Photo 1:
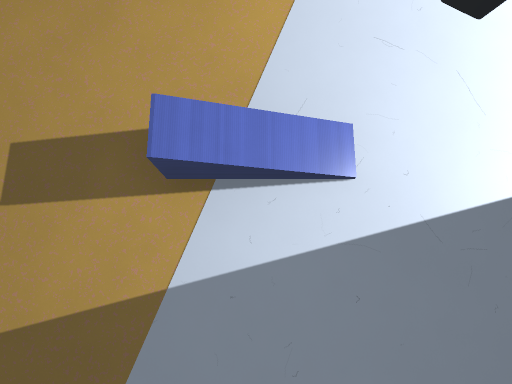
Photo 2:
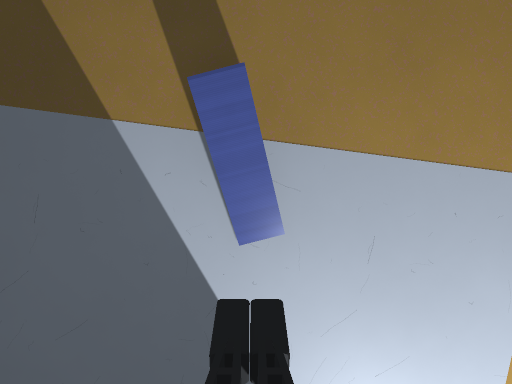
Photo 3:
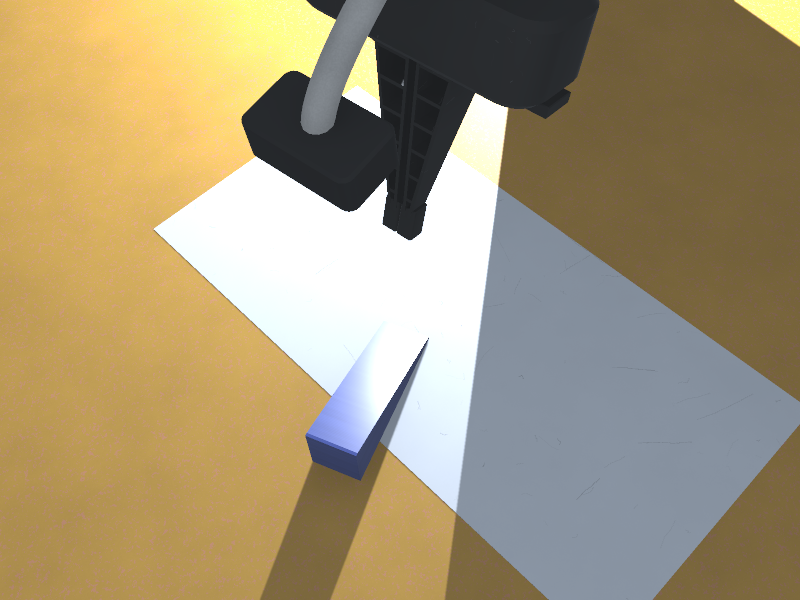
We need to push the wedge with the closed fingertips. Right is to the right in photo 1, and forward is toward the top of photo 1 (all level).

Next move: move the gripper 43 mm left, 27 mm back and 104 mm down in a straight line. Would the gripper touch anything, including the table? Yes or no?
No
